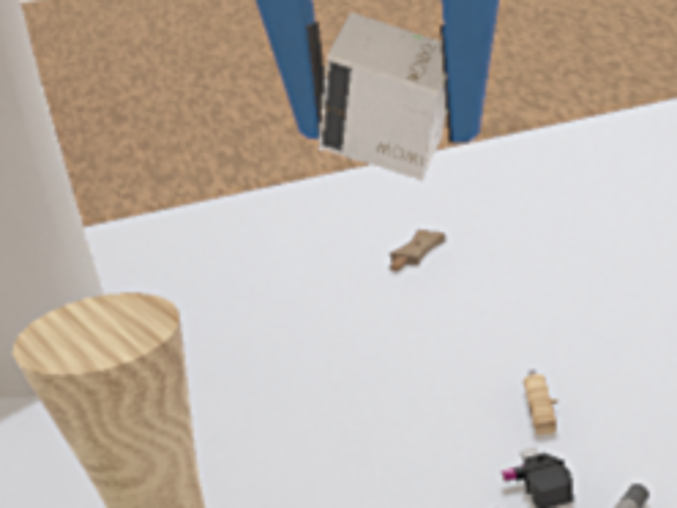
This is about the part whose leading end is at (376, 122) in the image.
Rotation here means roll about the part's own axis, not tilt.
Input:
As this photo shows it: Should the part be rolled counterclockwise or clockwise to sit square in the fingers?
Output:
Counterclockwise
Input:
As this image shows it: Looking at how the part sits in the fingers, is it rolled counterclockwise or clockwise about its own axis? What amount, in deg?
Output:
Clockwise, 20.9°
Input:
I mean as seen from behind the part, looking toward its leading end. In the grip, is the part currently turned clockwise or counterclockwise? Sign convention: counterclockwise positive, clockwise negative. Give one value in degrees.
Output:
20.9
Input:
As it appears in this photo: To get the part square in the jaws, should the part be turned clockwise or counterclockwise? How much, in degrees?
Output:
Counterclockwise, 20.9°
